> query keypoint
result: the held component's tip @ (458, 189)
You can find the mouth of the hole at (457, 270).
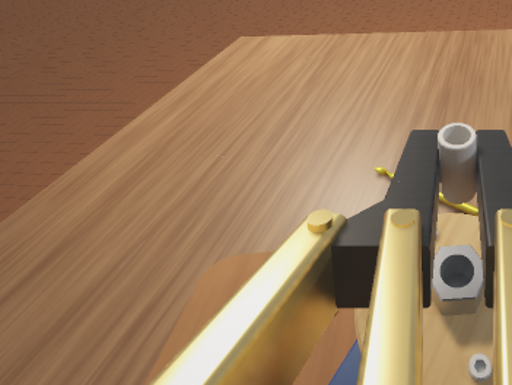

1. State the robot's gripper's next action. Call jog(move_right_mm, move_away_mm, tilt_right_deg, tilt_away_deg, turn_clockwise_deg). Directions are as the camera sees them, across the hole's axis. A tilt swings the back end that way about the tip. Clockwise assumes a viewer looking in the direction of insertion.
jog(-0.6, -5.3, 1, 0, 0)
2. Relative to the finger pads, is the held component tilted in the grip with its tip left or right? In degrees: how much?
right, 1°
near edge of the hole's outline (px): (457, 287)
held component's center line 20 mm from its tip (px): (456, 136)
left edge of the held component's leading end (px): (441, 189)
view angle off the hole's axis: 31°
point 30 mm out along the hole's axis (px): (456, 206)
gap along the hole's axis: 30.4 mm
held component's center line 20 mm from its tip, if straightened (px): (458, 136)
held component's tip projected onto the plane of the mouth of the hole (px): (458, 254)
